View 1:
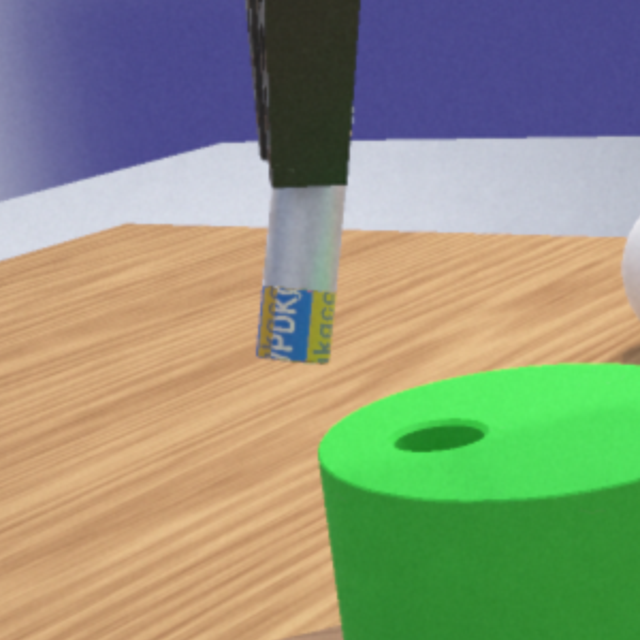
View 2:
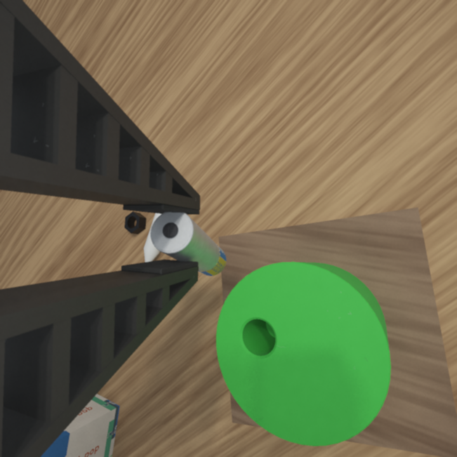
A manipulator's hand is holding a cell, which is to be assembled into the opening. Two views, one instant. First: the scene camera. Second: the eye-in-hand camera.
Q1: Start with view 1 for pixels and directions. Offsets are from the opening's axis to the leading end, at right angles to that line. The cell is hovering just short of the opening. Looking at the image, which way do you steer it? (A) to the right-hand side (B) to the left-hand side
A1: A
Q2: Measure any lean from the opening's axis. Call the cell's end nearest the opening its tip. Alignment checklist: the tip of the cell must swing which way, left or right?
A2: right
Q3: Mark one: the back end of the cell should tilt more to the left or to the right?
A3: left
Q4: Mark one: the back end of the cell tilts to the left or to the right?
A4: right
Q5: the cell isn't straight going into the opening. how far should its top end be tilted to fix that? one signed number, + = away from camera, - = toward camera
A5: -13°
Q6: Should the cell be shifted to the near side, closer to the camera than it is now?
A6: Yes
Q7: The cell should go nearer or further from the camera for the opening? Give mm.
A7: Nearer, 31.0 mm.
